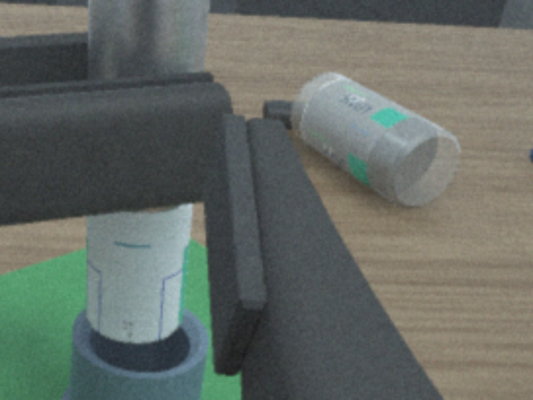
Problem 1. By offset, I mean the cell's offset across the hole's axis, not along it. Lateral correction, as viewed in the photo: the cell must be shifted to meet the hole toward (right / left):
Right
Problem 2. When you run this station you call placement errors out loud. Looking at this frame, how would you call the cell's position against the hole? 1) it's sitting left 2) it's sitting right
1
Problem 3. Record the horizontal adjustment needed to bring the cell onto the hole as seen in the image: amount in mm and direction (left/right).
1.8 mm right
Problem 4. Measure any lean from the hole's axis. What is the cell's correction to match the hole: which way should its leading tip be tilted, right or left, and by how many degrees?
Left, 2 degrees
